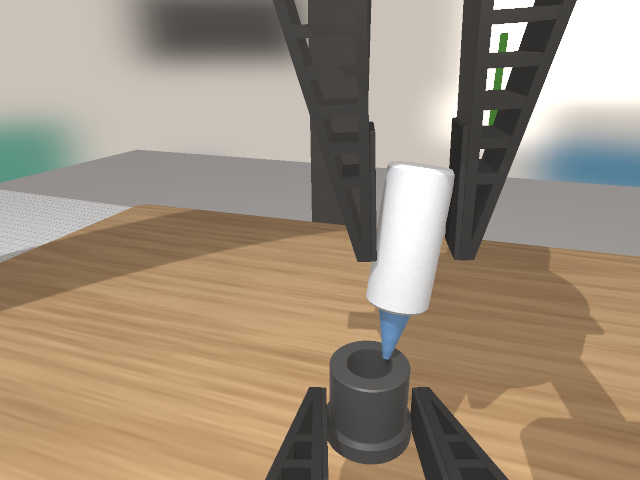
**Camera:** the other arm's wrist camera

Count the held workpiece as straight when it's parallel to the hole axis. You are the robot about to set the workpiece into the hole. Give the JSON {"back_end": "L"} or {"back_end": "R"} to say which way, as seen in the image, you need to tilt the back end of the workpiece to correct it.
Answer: {"back_end": "L"}

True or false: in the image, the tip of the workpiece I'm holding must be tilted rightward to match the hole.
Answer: True

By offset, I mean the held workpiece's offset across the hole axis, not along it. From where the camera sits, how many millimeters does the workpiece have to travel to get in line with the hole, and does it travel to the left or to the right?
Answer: 4 mm, to the left

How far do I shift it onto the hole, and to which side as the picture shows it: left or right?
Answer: 4 mm to the left

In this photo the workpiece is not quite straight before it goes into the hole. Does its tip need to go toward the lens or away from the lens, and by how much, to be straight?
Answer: Away from the lens, 8°

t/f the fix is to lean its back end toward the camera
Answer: true

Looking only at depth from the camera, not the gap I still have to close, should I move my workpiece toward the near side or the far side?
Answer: Toward the near side.
